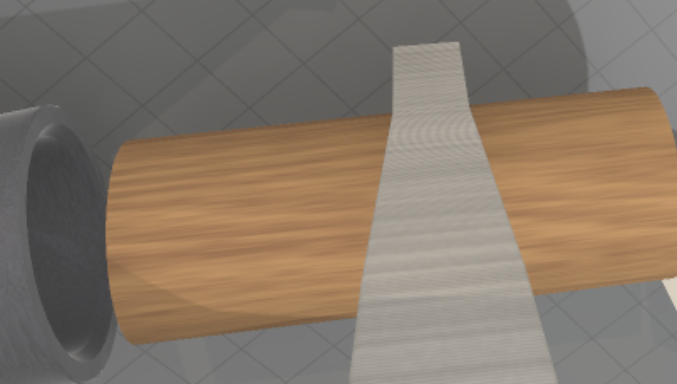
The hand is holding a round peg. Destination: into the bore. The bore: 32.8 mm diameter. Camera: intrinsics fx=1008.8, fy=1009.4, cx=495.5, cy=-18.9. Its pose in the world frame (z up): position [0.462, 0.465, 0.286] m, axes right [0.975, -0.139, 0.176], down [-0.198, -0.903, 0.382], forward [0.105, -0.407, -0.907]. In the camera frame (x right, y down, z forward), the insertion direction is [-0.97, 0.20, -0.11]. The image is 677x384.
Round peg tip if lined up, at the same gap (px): (119, 229)
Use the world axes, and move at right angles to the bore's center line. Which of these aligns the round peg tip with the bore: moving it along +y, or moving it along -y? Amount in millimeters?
5.8 mm +y
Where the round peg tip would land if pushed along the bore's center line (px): (92, 249)
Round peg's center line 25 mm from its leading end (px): (292, 222)
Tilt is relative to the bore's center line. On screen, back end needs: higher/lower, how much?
Higher, 6°
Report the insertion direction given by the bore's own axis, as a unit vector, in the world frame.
[-1.00, 0.00, 0.00]
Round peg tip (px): (134, 240)
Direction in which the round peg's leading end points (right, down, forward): [-0.99, 0.09, -0.11]
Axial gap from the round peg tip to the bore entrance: 6.8 mm
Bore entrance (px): (74, 239)
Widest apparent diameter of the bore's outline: 218 px
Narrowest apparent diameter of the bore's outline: 75 px
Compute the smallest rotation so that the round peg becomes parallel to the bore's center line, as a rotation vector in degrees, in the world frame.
[0, 3, 6]
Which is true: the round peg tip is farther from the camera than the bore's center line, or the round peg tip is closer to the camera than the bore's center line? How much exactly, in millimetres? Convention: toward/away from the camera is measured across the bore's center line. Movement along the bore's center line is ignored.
7.3 mm farther
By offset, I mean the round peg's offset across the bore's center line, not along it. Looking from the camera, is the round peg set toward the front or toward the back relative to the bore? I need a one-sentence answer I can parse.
It is set toward the back.
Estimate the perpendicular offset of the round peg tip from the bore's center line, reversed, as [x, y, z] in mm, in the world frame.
[0.0, 5.8, 4.9]
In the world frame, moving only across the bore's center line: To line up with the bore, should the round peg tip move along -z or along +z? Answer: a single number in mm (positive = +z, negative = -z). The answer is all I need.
4.9
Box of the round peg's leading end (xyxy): [105, 140, 158, 344]
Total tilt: 6°
